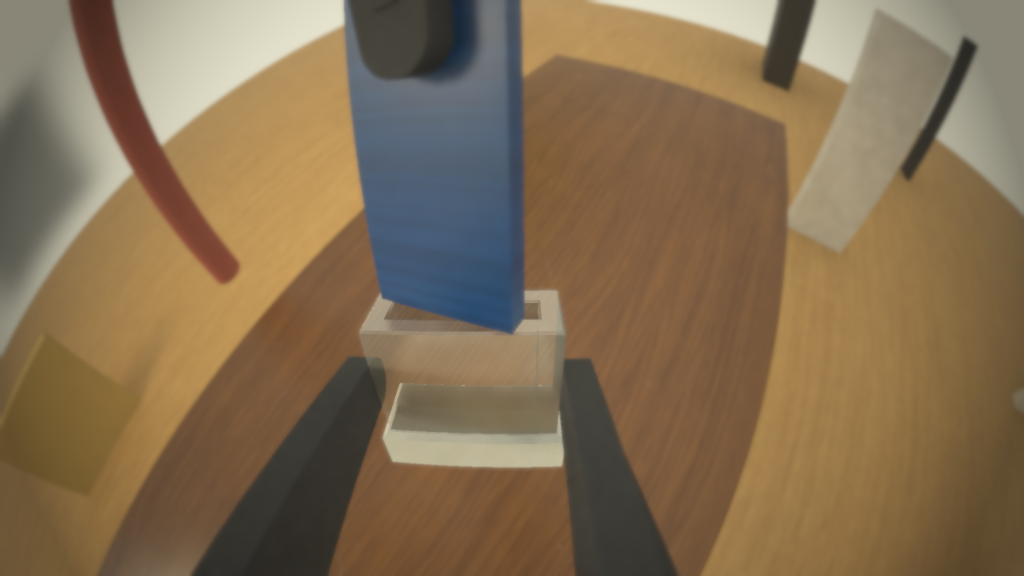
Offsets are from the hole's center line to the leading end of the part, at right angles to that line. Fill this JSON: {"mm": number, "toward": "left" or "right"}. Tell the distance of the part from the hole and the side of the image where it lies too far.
{"mm": 2.1, "toward": "left"}
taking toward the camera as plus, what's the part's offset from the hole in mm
+1.3 mm
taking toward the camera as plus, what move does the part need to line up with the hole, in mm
-1.3 mm
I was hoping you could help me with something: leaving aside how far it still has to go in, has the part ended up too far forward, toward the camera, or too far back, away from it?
forward
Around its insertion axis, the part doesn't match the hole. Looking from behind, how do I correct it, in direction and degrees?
Counter-clockwise by 24°
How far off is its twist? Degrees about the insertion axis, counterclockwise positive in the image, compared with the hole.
-24
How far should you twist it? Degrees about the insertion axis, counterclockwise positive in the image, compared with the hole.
+24
